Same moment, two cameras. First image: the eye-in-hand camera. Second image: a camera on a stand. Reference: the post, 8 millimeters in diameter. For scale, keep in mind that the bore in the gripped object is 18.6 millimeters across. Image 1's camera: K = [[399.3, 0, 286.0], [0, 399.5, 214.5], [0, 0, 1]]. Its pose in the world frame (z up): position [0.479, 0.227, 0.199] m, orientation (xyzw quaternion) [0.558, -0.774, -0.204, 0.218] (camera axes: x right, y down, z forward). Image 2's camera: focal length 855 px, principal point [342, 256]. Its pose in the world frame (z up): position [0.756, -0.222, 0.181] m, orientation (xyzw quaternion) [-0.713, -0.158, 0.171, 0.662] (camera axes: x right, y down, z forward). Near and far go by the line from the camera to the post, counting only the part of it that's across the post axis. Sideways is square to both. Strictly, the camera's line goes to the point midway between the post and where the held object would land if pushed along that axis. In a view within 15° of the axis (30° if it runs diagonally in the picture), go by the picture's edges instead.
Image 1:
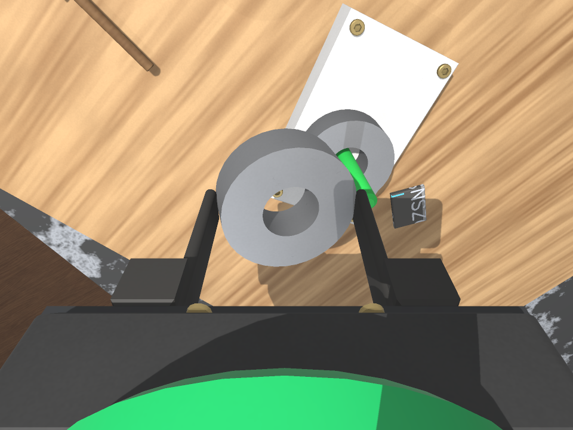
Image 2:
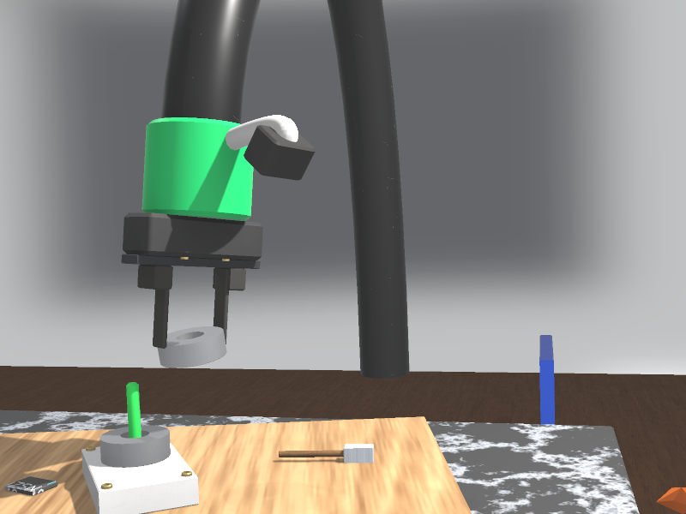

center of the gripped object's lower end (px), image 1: [279, 189]
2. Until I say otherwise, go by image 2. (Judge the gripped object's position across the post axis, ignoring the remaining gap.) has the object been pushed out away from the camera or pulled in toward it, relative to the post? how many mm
pushed out away from the camera, 7.2 mm
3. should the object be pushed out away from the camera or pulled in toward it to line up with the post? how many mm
pulled in toward the camera, 7.2 mm
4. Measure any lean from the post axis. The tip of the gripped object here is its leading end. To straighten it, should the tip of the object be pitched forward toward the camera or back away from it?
The tip should be pitched forward toward the camera.
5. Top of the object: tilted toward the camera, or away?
Toward
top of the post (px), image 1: [368, 203]
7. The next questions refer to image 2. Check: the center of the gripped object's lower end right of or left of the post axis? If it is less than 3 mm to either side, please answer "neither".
right
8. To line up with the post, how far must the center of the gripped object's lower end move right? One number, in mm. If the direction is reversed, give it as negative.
-40.4
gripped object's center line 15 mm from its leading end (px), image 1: [291, 212]
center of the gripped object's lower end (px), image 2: [193, 357]
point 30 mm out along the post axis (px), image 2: [130, 337]
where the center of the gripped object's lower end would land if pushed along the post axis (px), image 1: [276, 172]
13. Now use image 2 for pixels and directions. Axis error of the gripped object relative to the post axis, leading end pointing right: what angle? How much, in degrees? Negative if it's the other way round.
7
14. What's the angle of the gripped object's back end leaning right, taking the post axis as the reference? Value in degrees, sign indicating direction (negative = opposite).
-7
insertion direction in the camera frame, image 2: [0.03, 1.00, 0.07]
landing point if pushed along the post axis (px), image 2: [194, 375]
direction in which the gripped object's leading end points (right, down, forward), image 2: [0.13, 0.98, 0.17]
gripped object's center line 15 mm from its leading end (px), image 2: [190, 336]
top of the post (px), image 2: [132, 382]
